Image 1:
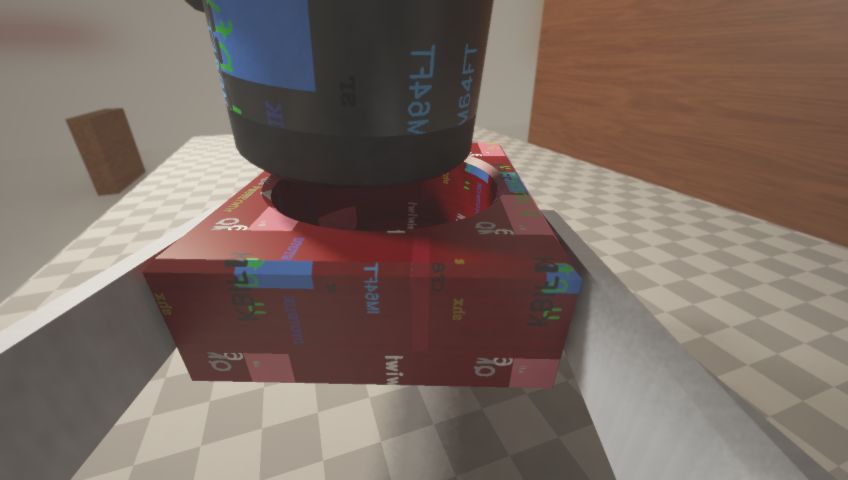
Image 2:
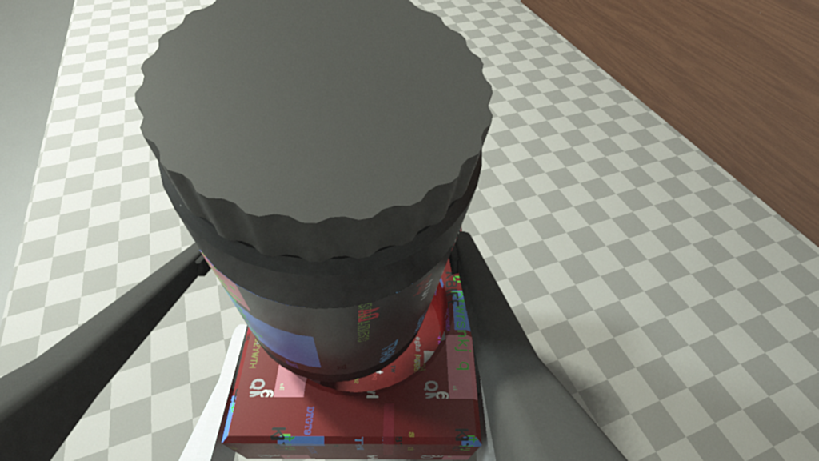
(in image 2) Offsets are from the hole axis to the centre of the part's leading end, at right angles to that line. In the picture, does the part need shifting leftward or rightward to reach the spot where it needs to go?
It needs shifting rightward.

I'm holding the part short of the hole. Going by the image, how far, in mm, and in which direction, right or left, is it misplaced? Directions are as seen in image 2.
7.5 mm, left

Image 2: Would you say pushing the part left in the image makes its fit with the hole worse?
Yes

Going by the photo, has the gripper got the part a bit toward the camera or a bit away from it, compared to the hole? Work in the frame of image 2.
A bit toward the camera, 0.9 mm.

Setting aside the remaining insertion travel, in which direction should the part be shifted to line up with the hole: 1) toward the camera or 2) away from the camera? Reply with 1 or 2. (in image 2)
2

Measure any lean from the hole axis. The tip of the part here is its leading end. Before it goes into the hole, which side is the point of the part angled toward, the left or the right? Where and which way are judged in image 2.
It's angled toward the left.

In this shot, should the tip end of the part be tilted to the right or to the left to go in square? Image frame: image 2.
It should be tilted to the right.

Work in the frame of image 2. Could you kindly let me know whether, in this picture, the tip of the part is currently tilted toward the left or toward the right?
The tip is tilted toward the left.

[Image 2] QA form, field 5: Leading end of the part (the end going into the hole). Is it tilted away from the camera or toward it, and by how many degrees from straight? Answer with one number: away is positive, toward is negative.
5°

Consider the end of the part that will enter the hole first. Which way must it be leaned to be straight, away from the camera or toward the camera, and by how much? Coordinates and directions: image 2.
Toward the camera, 5°
